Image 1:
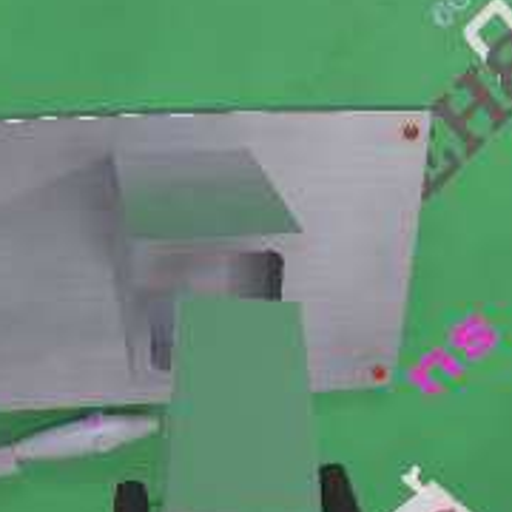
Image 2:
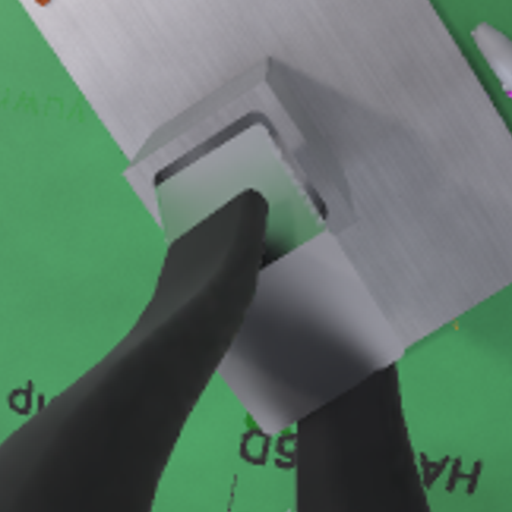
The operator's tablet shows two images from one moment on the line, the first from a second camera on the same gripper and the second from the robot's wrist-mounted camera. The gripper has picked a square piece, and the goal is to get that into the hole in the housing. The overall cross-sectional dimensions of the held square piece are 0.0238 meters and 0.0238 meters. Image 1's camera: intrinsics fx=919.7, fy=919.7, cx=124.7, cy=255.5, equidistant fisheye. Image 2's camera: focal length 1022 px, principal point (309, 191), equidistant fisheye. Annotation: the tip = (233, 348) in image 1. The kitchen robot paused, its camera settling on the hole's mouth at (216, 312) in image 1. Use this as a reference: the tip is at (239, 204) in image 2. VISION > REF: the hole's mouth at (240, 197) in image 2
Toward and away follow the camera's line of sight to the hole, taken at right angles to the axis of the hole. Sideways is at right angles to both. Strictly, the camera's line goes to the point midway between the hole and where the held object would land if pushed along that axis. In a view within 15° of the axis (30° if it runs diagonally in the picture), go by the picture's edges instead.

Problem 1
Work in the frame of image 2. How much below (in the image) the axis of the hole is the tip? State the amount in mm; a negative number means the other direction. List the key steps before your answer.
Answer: Tip at (239, 204), hole at (240, 197)
Gap along the axis ≈ 12.5 mm
Pushed straight in, it lands at (241, 189)
Its miss has a component of 7.7 px up in the image
Scale that way ≈ 4.81 px/mm
Offset = 7.7 / 4.81 = 1.6 mm
Final answer: -1.6

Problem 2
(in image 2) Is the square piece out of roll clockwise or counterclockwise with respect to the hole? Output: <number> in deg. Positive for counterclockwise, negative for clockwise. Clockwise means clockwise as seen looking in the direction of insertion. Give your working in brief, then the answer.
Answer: Across its tip, its midline runs from (186, 237) to (292, 171)
Matched to the hole, that would run from (187, 239) to (291, 169)
So it's rolled about 2° clockwise
Final answer: -2

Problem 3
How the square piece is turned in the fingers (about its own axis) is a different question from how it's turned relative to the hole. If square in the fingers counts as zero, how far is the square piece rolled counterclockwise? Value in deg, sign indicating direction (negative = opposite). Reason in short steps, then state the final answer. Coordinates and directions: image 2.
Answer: Across its tip, its midline runs from (186, 237) to (292, 171)
Square in the fingers, that would run from (190, 243) to (288, 165)
So it's rolled about 7° clockwise
Final answer: -7

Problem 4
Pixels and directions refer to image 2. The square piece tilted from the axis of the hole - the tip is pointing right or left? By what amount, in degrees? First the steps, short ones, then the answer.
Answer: Tip at (239, 204)
50 mm back along its center line: (289, 320)
If it were straight, that would be at (224, 289)
The difference has a component of 63.9 px right
At about 6.99 px/mm, that's 63.9 / 6.99 = 9.1 mm
Its rear end leans asin(9.1 / 50) = 10° that way, so its tip points left
Final answer: left, 10°

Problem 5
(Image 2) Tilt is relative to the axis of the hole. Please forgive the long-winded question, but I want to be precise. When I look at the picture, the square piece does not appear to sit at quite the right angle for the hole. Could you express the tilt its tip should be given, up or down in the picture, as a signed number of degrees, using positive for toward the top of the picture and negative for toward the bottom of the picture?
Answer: -6°

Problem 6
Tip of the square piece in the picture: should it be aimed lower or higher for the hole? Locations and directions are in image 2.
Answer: lower
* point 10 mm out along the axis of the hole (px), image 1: (225, 337)
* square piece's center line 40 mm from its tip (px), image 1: (233, 496)
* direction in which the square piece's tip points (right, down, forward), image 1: [0.09, -0.52, 0.85]
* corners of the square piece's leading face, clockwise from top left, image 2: (152, 188), (260, 120), (323, 219), (218, 284)
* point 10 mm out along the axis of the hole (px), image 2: (238, 209)
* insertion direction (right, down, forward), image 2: [-0.03, -0.23, 0.97]
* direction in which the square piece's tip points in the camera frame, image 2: [-0.21, -0.32, 0.92]
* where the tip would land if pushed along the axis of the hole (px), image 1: (222, 316)

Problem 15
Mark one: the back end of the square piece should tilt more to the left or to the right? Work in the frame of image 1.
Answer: right

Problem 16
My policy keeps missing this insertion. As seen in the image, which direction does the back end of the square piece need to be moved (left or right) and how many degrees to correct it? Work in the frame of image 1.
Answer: Right, 12 degrees
